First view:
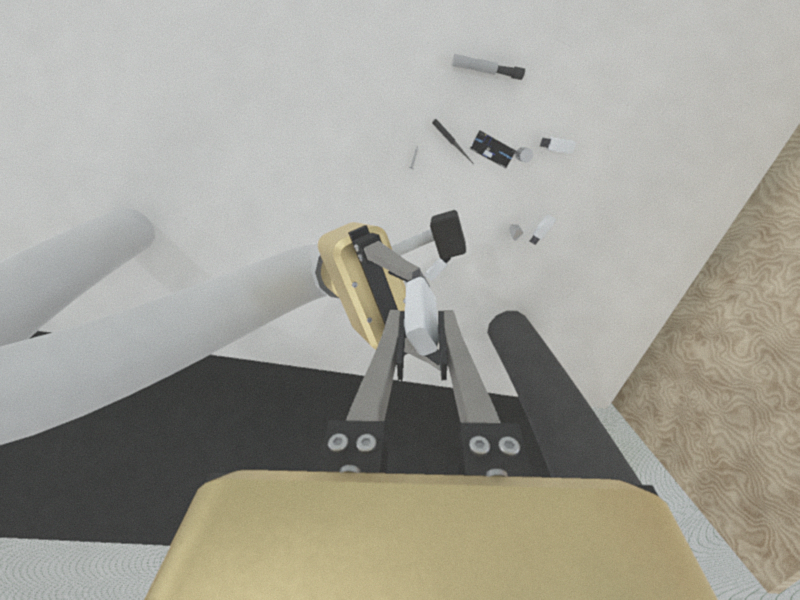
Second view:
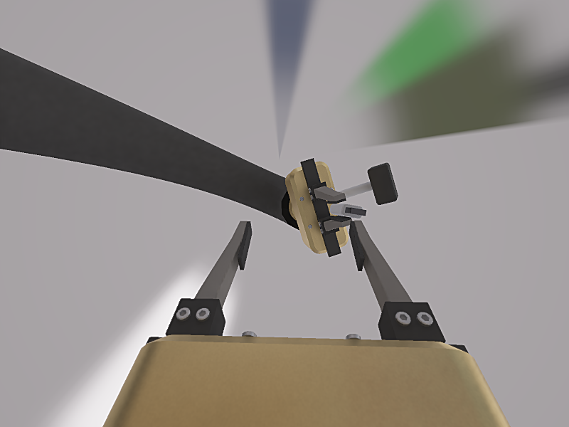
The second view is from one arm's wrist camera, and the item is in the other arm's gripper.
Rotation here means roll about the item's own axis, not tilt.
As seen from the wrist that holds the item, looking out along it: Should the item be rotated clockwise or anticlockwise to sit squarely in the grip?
clockwise
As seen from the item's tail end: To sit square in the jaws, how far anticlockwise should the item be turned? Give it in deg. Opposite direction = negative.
-27.0
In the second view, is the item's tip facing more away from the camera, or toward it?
toward
